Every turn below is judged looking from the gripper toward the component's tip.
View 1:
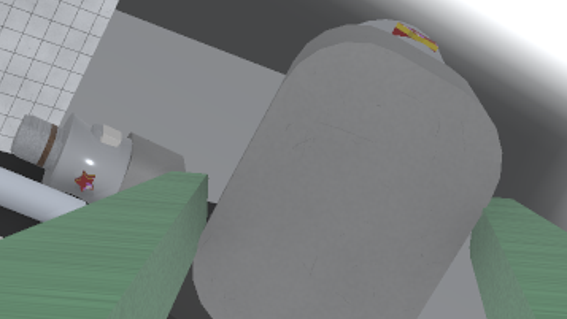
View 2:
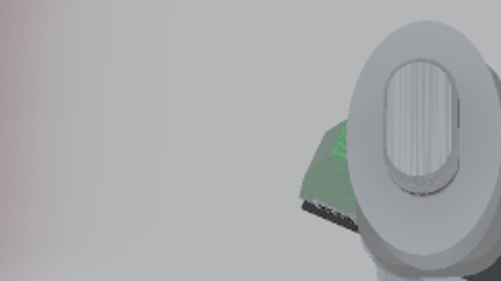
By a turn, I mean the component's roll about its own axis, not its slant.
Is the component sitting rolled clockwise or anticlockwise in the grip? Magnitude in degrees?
25° clockwise
